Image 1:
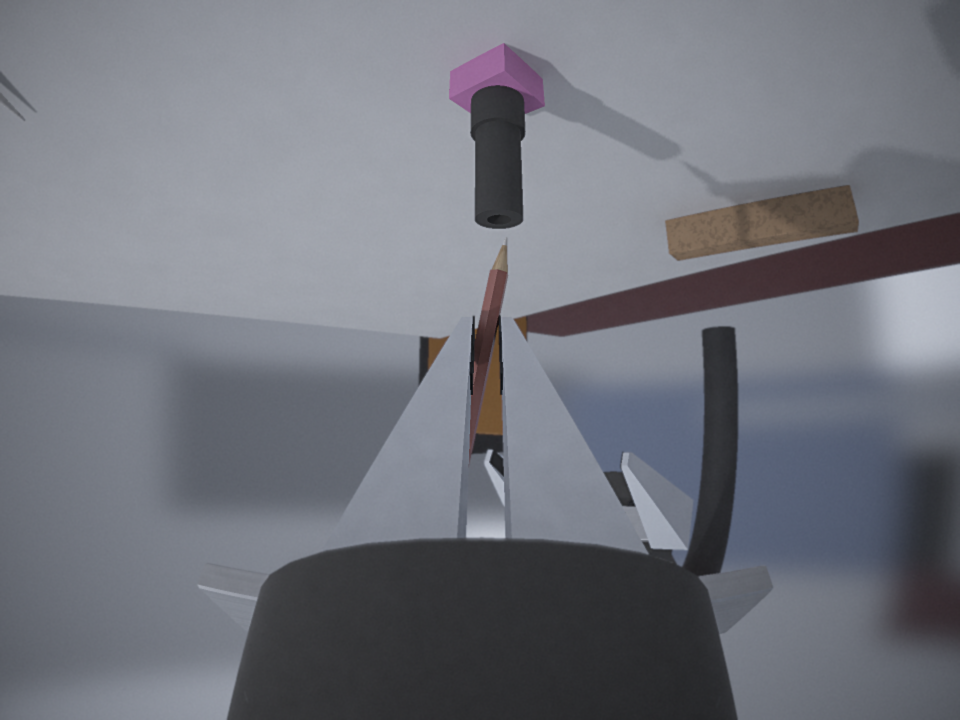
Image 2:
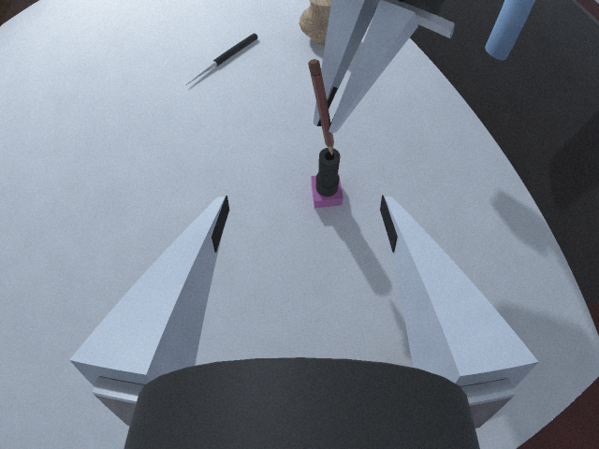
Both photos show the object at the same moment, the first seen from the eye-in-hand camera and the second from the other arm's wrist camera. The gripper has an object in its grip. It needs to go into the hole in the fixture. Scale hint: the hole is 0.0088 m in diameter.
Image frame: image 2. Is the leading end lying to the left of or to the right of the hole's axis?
right
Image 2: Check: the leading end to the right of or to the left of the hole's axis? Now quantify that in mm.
1.7 mm right
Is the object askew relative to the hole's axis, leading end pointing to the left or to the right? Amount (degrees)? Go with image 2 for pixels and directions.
10° right
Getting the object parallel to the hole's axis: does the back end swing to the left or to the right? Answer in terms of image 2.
right
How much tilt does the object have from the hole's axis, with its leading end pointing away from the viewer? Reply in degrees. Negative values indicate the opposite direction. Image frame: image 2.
-5
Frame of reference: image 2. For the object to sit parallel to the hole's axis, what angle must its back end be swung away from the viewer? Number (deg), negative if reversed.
-5
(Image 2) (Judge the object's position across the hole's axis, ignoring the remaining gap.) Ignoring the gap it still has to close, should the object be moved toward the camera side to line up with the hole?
No
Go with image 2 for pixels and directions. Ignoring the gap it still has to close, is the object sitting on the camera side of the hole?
Yes
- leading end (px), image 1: (506,237)
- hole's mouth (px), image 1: (499,219)
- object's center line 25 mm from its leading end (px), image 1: (492,302)
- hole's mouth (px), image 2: (329,156)
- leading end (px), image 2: (331,154)
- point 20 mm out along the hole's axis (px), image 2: (330,142)
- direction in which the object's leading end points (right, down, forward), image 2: [0.19, 0.47, 0.86]
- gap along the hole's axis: 6.4 mm
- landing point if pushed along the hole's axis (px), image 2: (331,158)
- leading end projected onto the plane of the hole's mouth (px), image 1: (506,221)
